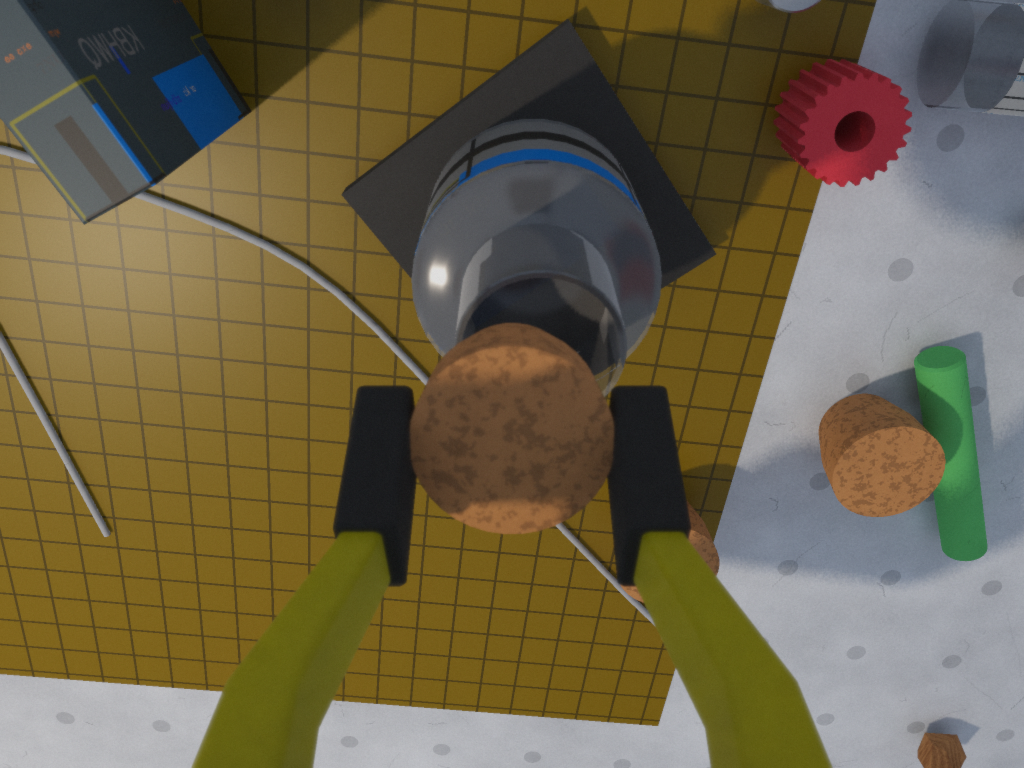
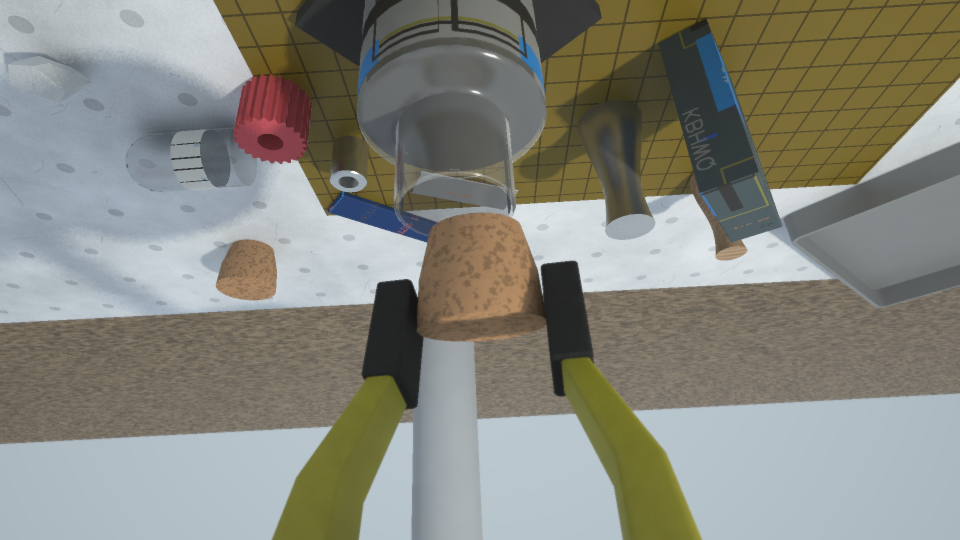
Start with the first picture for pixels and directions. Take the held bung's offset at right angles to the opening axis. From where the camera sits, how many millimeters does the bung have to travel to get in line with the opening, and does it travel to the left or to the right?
5.8 mm, to the right
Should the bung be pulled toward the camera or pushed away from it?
pulled
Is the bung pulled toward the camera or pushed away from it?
pushed
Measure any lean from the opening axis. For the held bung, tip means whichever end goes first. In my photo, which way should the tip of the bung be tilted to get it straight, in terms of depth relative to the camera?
Toward the camera
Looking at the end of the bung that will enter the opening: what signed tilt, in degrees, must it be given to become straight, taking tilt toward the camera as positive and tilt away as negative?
8°
